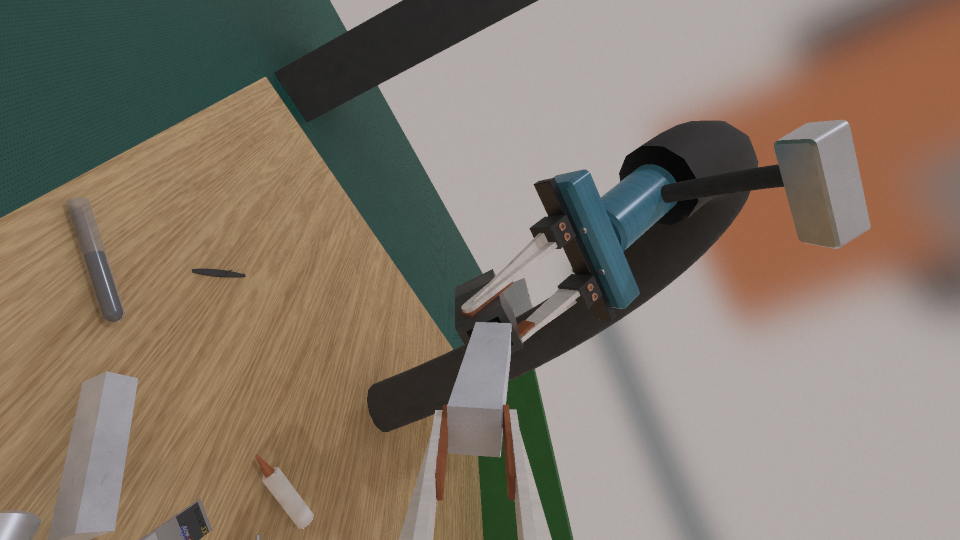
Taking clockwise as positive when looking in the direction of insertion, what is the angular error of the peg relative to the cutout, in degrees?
27.1°
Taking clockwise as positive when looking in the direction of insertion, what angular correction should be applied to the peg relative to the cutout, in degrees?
-27.1°
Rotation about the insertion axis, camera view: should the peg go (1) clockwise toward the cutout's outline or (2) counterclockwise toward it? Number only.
2
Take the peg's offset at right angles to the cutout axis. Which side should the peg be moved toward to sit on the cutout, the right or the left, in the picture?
left
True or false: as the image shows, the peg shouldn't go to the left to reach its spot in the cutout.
False
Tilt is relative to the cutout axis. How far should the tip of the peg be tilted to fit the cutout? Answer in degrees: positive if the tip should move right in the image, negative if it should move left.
-8.3°
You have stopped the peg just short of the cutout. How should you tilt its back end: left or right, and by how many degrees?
Right, 8.3°
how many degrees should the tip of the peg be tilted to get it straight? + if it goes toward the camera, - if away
+6.9°
